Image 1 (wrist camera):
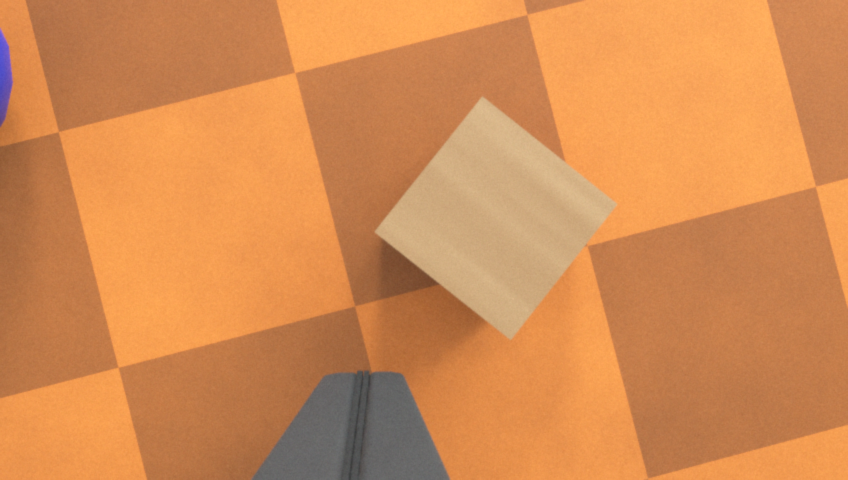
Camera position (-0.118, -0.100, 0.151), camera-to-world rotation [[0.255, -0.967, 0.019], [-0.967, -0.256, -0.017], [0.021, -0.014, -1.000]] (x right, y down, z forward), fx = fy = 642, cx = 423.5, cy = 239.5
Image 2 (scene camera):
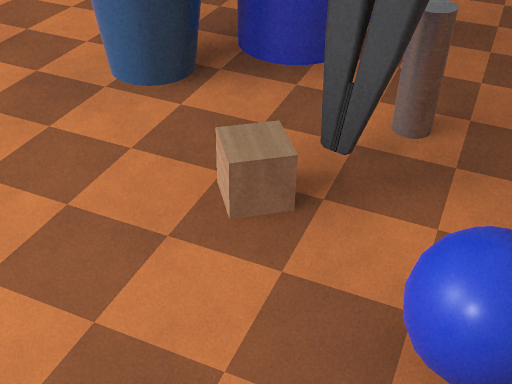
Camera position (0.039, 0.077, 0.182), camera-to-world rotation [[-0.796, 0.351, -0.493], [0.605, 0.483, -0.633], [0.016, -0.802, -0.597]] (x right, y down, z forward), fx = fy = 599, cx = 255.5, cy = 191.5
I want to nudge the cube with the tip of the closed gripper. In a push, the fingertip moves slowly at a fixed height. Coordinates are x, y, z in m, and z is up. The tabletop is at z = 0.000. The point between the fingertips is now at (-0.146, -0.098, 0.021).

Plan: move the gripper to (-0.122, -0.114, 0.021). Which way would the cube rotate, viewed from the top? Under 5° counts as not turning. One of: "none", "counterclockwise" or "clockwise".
counterclockwise

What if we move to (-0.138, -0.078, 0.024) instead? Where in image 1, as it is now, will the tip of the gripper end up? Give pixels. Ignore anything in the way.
(274, 321)

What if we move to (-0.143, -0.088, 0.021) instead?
(322, 356)

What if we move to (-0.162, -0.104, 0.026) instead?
(371, 477)

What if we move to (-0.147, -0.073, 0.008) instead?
(258, 343)
